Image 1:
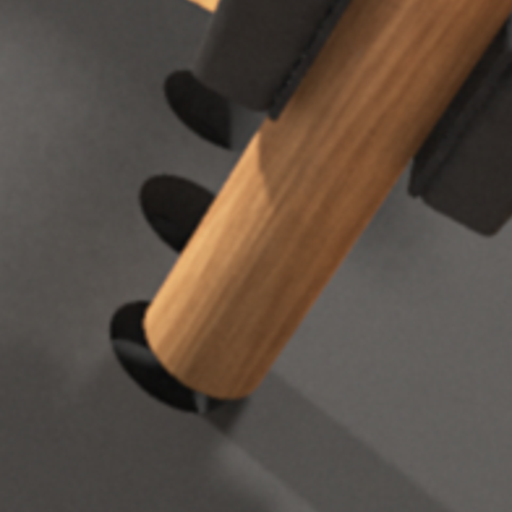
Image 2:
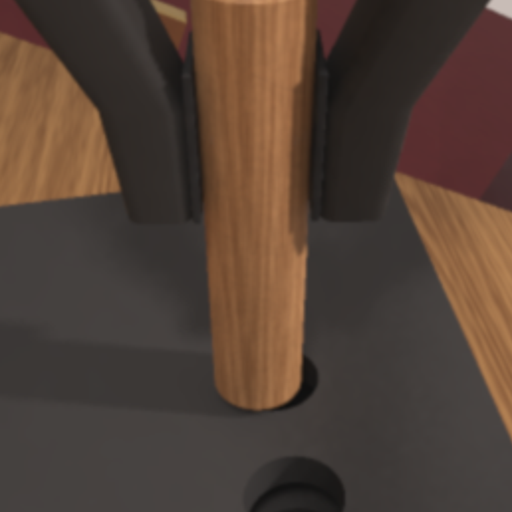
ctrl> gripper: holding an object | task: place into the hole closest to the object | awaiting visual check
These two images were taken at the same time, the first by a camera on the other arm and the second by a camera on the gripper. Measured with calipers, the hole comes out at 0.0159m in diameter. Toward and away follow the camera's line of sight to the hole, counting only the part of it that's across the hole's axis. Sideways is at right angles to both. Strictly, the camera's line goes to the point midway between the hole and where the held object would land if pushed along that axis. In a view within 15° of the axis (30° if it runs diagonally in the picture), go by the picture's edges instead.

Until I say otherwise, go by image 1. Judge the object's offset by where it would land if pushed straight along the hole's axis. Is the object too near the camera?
No
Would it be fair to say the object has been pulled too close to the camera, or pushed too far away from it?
pushed
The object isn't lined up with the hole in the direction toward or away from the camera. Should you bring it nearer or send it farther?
Nearer
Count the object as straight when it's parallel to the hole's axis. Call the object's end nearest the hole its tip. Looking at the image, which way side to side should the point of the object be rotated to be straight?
Left
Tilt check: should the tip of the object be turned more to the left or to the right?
left
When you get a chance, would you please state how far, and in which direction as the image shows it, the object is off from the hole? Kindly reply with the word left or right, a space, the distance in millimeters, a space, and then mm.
right 2.5 mm
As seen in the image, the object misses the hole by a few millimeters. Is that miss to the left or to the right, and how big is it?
To the right, 2.5 mm
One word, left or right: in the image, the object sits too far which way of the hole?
right
